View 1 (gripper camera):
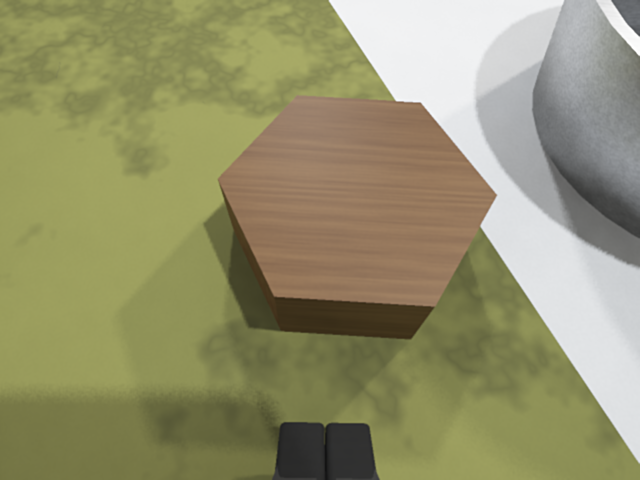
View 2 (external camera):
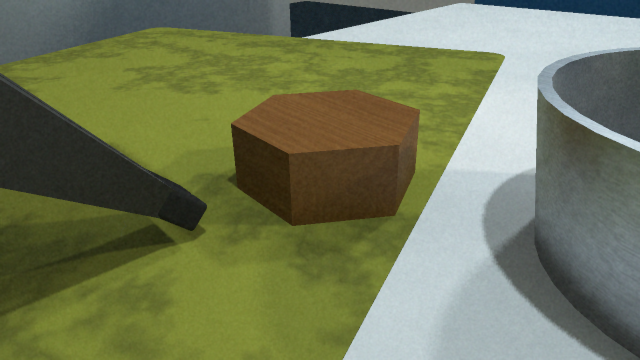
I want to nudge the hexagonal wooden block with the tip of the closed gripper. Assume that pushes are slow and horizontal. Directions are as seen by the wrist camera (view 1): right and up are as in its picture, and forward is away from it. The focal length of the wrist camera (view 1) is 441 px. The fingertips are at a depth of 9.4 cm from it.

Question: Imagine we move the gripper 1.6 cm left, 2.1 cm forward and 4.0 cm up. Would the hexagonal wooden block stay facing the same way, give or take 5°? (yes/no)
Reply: no
